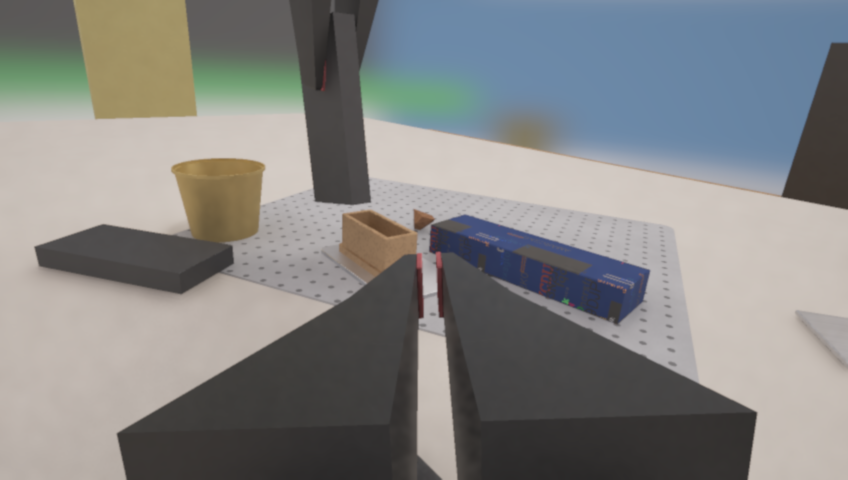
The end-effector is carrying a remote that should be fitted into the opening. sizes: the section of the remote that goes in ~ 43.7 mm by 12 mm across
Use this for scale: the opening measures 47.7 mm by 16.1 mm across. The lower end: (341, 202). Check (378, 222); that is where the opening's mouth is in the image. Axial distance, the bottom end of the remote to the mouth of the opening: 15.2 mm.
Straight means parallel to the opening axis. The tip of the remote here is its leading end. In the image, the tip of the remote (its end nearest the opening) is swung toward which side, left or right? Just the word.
right

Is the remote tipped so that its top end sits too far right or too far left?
left

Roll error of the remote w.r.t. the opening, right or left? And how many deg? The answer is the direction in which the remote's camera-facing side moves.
Right, 3 degrees

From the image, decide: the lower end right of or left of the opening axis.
Left

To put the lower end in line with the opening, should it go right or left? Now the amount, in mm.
Right, 21 mm

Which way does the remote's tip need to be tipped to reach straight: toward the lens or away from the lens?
Away from the lens, by 10°.

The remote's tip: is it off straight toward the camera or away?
Toward, by 10°.

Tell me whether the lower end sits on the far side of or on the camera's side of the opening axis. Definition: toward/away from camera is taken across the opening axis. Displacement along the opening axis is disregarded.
Camera's side

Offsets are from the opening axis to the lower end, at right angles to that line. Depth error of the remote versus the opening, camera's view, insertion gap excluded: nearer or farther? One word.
nearer

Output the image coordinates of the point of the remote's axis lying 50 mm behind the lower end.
(332, 111)

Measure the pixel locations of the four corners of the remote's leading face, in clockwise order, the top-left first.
(314, 202), (332, 199), (371, 202), (352, 205)

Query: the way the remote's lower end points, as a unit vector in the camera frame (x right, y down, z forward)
[0.07, 0.98, 0.19]

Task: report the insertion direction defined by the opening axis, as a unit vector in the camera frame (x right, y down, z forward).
[-0.06, 0.94, 0.35]

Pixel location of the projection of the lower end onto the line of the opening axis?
(378, 198)

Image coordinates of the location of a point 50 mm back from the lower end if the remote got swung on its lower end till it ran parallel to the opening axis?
(341, 111)

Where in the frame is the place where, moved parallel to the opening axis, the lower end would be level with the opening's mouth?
(341, 227)
